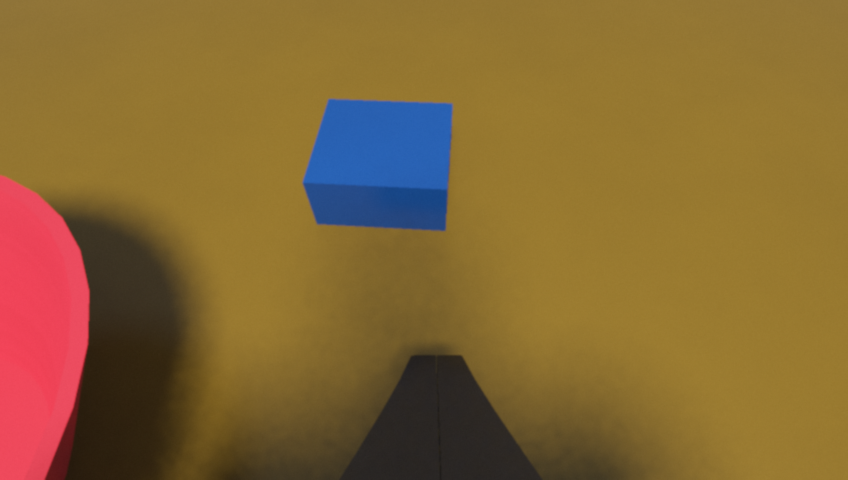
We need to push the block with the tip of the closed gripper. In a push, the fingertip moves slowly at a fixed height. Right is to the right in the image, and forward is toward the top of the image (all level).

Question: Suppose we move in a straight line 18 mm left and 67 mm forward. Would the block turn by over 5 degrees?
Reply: No

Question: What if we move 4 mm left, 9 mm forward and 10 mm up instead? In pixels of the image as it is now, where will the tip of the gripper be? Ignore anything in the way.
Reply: [422, 315]
